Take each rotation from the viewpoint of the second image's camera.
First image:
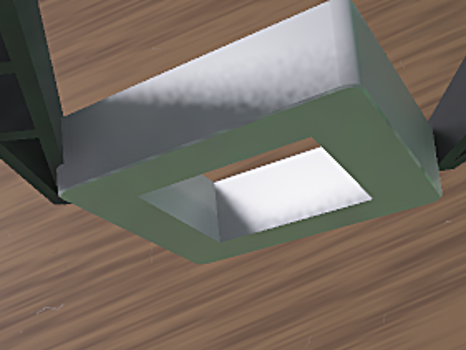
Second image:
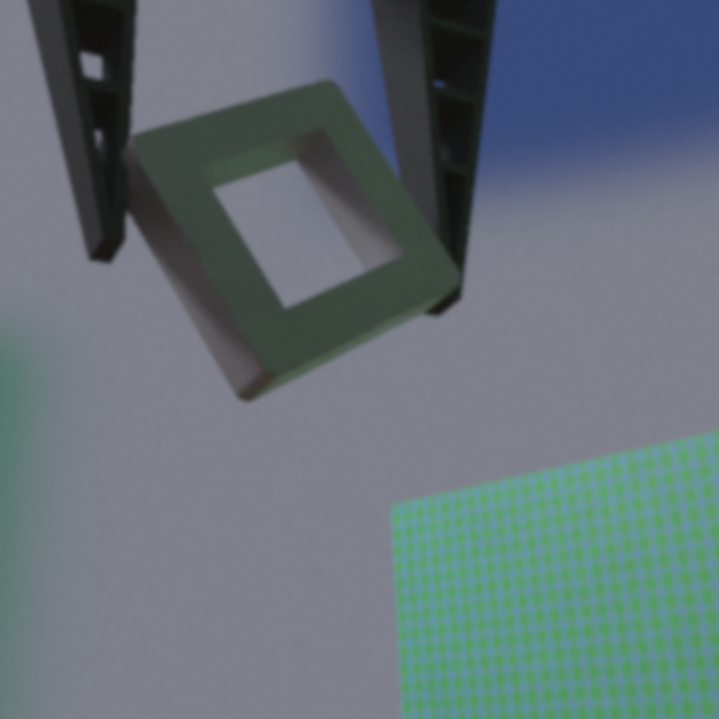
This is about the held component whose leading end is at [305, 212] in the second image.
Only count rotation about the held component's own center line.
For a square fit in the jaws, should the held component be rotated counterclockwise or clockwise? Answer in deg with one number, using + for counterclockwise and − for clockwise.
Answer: -31

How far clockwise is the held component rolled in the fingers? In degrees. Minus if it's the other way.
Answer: -31

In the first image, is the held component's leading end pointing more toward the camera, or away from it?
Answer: Toward
